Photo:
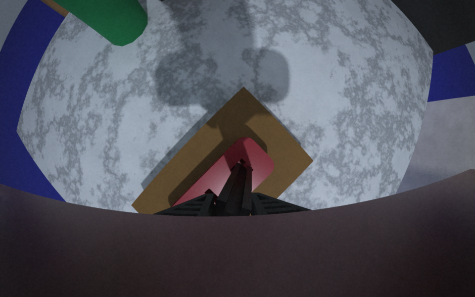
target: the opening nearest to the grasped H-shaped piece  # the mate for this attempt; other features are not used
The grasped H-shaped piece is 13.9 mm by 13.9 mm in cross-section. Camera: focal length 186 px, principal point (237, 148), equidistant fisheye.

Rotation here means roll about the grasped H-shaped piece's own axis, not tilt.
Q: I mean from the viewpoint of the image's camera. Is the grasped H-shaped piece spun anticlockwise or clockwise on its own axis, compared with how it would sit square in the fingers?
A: Clockwise

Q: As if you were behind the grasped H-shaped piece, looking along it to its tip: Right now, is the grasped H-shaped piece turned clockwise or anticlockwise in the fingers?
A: Clockwise
